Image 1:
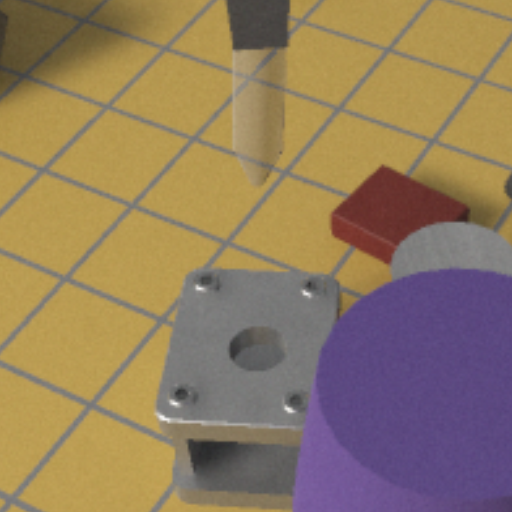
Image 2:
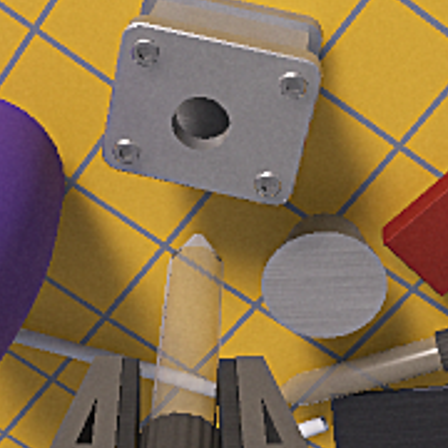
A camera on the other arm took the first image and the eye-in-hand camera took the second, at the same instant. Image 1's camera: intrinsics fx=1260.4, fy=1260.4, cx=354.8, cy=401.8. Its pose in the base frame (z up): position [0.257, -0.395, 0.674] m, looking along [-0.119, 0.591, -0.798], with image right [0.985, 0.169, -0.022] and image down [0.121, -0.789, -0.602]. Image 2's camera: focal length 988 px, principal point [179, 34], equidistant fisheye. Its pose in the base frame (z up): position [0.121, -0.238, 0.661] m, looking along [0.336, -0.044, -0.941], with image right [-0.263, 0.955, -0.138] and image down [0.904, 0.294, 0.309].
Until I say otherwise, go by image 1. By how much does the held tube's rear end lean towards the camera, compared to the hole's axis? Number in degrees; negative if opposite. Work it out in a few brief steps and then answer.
Tip at [257, 183]
20 mm back along its center line: [258, 89]
If it were straight, that would be at [247, 95]
The difference has a component of 5.4 px away from the camera
At about 3.83 px/mm, that's 5.4 / 3.83 = 1.4 mm
Its rear end leans asin(1.4 / 20) = 4° that way, so its tip points towards the camera
Final answer: -4
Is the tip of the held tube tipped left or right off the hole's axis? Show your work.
Tip at [257, 183]
20 mm back along its center line: [258, 89]
If it were straight, that would be at [247, 95]
The difference has a component of 12.1 px right
At about 5.92 px/mm, that's 12.1 / 5.92 = 2.0 mm
Its rear end leans asin(2.0 / 20) = 6° that way, so its tip points left
Final answer: left
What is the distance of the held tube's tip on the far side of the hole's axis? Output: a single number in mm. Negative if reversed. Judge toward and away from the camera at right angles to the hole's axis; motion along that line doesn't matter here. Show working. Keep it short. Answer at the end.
Image 1: tip at [257, 183], hole at [258, 348]
Image 2: tip at [198, 239], hole at [200, 124]
Let g be the gap along the axis, d the offset away from image 1's camera, and s the offset to the right in image 1
s ≈ 3.7 mm
In image 1 it looks 29.7 mm out along the axis: 0.64 g + 0.77 d - 0.01 s = 29.7
In image 2 it looks 5.3 mm across the axis (right is positive): 0.96 d + 0.29 s = 5.3
Solving: g = 41.2 mm, d = 4.4 mm
Final answer: +4.4
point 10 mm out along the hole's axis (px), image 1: [254, 316]
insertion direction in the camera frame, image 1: [0.02, 0.60, 0.80]
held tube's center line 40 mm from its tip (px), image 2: [184, 406]
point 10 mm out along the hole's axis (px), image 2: [194, 143]
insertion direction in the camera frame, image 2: [0.14, -0.31, 0.94]
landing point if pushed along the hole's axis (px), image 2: [222, 140]
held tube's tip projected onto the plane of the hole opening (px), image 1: [274, 330]
